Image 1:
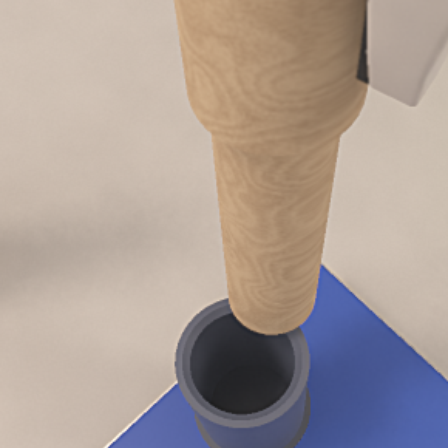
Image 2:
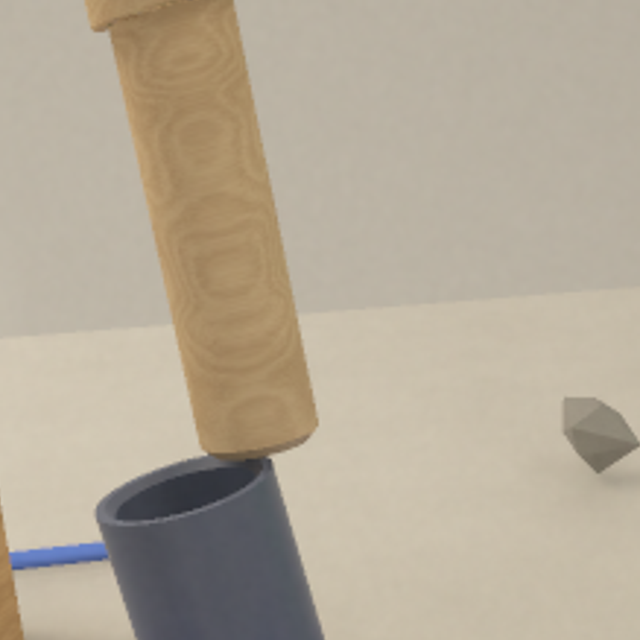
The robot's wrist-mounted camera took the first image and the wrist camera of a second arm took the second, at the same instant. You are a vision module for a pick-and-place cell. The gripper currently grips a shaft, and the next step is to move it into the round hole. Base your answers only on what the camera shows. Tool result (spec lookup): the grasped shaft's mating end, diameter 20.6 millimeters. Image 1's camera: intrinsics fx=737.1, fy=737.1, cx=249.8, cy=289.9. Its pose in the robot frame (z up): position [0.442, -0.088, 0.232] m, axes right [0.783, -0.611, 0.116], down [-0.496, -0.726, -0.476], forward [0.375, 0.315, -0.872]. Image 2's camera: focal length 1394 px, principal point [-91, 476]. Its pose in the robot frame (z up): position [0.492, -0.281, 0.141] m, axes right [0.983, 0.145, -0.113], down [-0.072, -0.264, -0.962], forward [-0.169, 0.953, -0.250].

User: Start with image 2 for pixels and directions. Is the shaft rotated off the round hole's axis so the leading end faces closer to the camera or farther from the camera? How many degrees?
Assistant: closer, 3 deg
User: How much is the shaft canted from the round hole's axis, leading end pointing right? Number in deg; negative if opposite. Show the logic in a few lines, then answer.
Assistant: Leading end at [261, 445]
50 mm back along its center line: [201, 164]
If it were straight, that would be at [179, 171]
The difference has a component of 24.2 px right
At about 6.13 px/mm, that's 24.2 / 6.13 = 3.9 mm
Its rear end leans asin(3.9 / 50) = 4° that way, so its leading end points left
Answer: -4
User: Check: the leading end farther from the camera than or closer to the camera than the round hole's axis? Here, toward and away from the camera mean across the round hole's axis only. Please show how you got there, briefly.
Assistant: Image 2: leading end at [261, 445], round hole at [182, 487]
Image 1: leading end at [271, 297], round hole at [242, 360]
Let g be the gap along the axis, d the offset away from image 2's camera, and s the offset to the right in image 2
s ≈ 15.0 mm
In image 2 it looks 3.0 mm out along the axis: 0.96 g + 0.29 d - 0.01 s = 3.0
In image 1 it looks 13.0 mm out along the axis: 0.25 g + 0.87 d + 0.42 s = 13.0
Solving: g = 1.0 mm, d = 7.4 mm
Answer: farther
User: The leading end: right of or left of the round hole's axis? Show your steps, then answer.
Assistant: Leading end at [261, 445], round hole at [182, 487]
Gap along the axis ≈ 0.9 mm
Pushed straight in, it lands at [262, 450]
Its miss has a component of 87.6 px right
Scale that way ≈ 5.85 px/mm
Offset = 87.6 / 5.85 = 15.0 mm
Answer: right
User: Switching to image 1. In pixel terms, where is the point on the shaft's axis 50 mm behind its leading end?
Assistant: [274, 181]
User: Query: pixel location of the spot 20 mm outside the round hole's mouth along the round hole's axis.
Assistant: [236, 336]
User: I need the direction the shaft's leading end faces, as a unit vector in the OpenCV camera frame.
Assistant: [0.02, 0.42, 0.91]
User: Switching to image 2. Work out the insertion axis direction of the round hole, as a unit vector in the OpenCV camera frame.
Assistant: [0.33, 0.92, 0.23]
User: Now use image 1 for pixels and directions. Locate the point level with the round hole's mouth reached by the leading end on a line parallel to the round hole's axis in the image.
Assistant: [271, 298]
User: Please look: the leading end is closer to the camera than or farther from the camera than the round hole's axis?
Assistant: farther
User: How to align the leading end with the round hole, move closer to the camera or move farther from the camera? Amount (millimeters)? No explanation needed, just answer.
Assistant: closer, 14.1 mm
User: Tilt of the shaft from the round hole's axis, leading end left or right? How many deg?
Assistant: left, 2 deg
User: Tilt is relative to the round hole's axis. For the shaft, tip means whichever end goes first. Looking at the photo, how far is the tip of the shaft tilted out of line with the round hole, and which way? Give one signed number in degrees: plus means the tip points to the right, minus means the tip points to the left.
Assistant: -2°
